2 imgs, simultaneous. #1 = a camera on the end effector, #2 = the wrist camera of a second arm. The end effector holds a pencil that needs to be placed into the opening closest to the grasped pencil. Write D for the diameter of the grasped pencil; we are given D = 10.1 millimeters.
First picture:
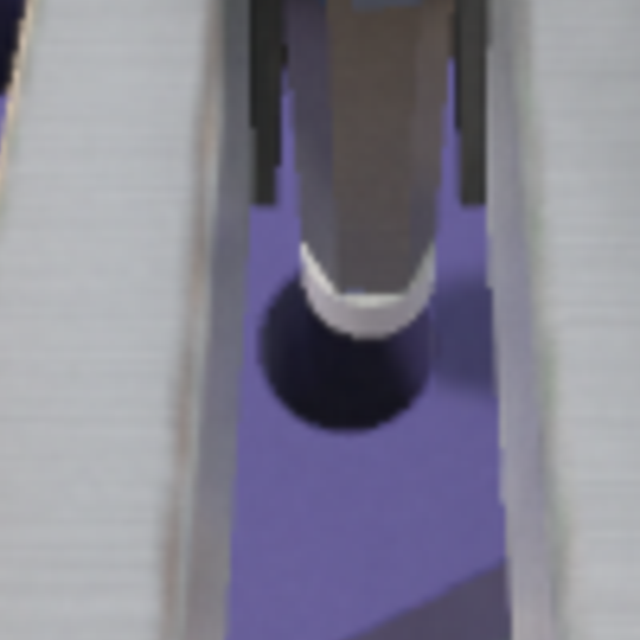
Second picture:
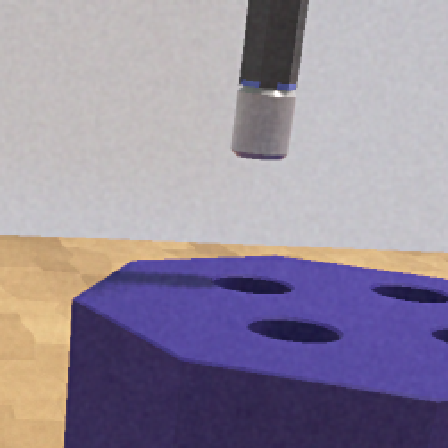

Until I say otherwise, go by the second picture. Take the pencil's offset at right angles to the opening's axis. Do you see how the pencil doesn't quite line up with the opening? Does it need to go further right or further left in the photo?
It needs to go further right.
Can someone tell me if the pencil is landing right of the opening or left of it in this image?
It's landing left of it.
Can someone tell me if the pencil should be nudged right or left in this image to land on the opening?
It should be nudged right.
